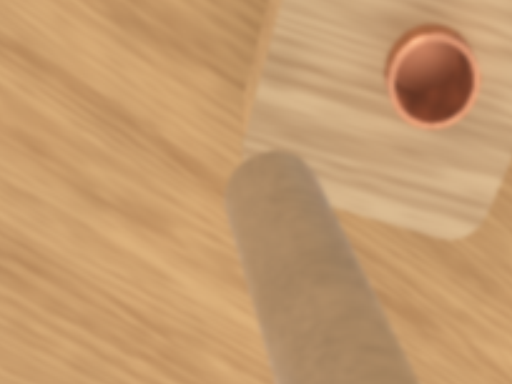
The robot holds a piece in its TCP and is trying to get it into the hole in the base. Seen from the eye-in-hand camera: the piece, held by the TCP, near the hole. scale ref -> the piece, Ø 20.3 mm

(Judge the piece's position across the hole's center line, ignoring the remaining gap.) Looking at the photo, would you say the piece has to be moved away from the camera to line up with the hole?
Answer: Yes
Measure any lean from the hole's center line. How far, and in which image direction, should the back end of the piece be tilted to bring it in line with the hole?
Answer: 8° to the left
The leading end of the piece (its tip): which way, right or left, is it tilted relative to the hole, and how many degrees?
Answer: Left, 8°
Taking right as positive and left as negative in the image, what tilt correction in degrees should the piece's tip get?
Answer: 8°
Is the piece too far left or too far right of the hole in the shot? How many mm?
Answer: Left, 42.8 mm
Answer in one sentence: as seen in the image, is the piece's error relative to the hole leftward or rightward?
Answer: Its error is leftward.
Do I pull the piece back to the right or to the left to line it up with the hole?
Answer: right
